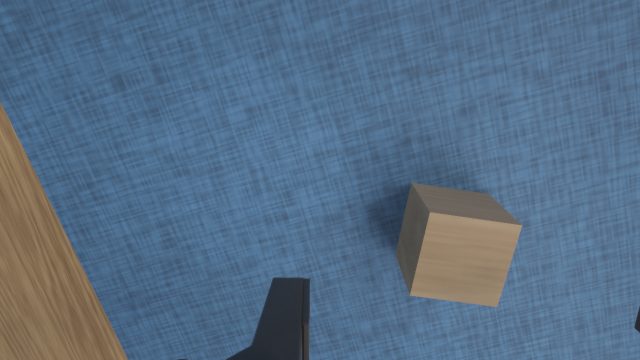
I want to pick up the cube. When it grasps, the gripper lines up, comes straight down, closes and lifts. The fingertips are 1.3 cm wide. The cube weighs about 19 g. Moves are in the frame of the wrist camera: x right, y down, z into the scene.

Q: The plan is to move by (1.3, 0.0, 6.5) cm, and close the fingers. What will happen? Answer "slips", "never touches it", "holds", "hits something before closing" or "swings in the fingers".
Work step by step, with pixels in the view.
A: Open fingertips: (348, 257) and (559, 259)
Their height above the table: 1.3 cm
Way in: clear.
The fingers overlap it by 1.9 cm from their tips.
Width at the pads: 3.2 cm
Once gripped, the pads press on it head-on.
Weight: about 19 g
Center of mass: (451, 241), 1.0 cm horizontally from the middle of where it's gripped
The pads can hold that.
Answer: holds

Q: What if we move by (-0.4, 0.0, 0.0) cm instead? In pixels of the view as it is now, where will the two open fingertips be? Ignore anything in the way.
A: (293, 301) and (622, 304)

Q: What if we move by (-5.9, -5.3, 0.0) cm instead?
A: (69, 87) and (400, 92)
